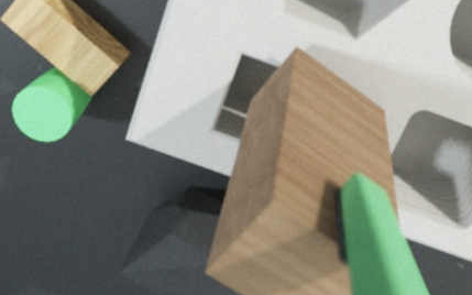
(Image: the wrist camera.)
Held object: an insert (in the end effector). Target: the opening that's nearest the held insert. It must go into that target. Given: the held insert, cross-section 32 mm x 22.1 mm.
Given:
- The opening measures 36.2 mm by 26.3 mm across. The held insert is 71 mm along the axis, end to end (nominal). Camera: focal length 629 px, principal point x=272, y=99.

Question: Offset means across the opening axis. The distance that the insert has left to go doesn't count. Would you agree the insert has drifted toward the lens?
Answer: Yes
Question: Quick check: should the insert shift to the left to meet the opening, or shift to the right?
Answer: It should shift to the left.
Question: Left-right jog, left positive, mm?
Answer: 10 mm
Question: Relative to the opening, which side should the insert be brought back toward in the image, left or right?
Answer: Left
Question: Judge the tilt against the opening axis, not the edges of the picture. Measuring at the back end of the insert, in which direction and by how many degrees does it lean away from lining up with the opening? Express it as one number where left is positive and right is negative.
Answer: +2°
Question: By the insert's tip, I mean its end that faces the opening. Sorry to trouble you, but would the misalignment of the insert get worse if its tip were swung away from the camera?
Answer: No
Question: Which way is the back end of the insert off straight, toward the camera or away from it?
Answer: Away from the camera, by 6°.
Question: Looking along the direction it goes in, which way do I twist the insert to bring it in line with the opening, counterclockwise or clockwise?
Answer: Twist it 17° counterclockwise.
